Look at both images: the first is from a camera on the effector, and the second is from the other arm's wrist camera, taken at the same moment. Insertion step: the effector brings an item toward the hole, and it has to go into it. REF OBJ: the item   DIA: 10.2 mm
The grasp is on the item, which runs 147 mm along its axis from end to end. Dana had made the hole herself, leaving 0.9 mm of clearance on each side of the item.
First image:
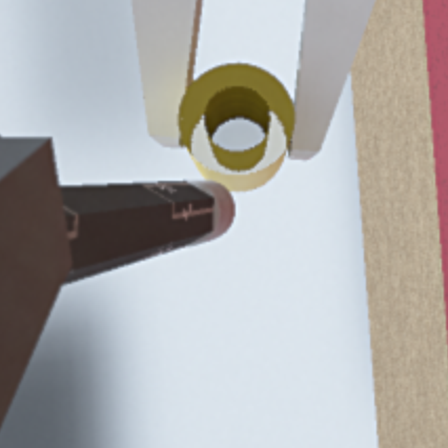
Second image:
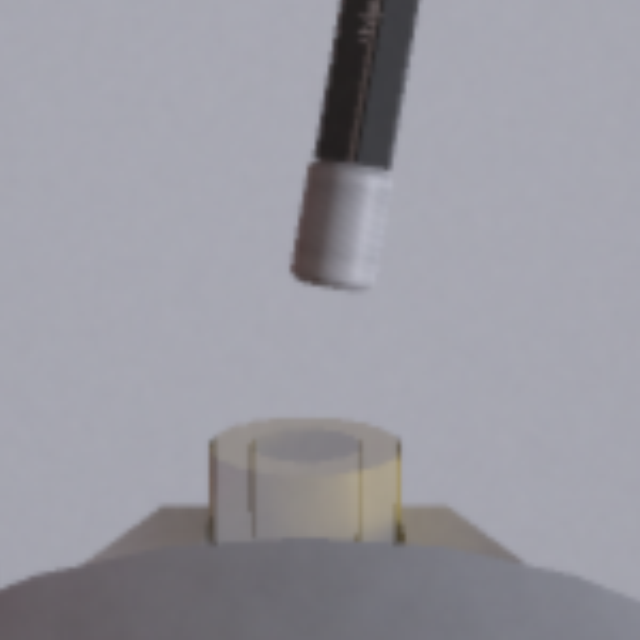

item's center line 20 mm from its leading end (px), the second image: (359, 120)
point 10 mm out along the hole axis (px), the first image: (236, 110)
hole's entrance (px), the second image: (305, 444)

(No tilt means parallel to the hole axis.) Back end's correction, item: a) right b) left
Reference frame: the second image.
b

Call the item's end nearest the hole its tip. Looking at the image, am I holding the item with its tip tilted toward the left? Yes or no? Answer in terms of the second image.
Yes
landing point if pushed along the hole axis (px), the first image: (208, 214)
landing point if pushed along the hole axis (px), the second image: (329, 399)
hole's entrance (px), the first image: (237, 118)

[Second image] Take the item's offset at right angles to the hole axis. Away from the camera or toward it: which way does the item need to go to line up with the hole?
toward

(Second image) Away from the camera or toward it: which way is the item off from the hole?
away
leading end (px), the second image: (330, 285)
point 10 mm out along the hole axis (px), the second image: (306, 355)

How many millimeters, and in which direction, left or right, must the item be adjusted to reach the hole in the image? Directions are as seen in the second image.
2.7 mm, left

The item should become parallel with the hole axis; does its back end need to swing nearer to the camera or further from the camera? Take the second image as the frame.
nearer
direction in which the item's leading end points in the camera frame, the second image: [-0.17, 0.98, -0.05]
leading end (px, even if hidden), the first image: (205, 210)
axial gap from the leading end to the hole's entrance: 14.2 mm
